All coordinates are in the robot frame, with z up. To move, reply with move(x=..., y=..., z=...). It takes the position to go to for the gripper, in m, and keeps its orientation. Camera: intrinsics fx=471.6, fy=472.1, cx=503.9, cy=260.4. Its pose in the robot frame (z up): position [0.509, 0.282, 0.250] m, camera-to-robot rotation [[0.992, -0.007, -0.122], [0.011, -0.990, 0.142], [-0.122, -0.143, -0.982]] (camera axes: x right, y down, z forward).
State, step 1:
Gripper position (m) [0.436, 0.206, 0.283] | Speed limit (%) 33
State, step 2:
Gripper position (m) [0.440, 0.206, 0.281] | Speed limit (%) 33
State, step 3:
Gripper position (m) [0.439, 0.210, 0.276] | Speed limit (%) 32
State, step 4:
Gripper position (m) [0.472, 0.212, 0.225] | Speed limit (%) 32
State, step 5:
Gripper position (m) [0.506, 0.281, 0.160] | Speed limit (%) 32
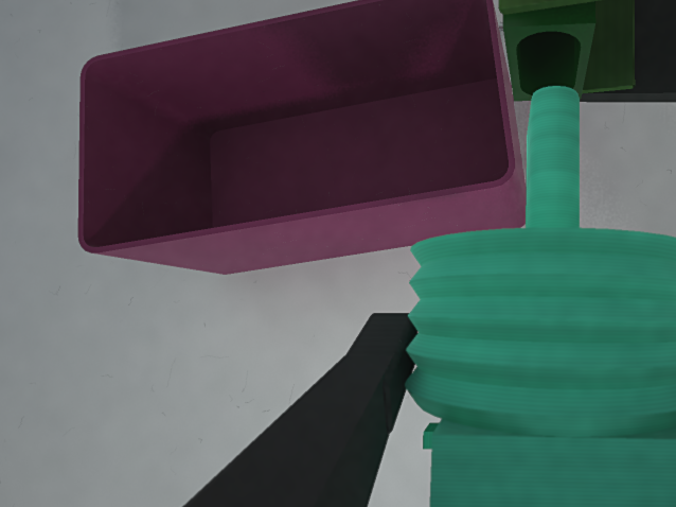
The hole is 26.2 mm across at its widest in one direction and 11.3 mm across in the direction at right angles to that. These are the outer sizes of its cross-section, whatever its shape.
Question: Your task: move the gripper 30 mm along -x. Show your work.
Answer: Now at [0.506, 0.281, 0.160]
Move by [-0.030, 0.000, 0.000]
x: 0.506 - 0.030 = 0.476
y: 0.281 + 0.000 = 0.281
z: 0.160 + 0.000 = 0.160
So: move(x=0.476, y=0.281, z=0.160)
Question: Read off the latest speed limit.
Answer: 32%
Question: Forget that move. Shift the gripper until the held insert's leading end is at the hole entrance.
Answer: move(x=0.505, y=0.290, z=0.160)
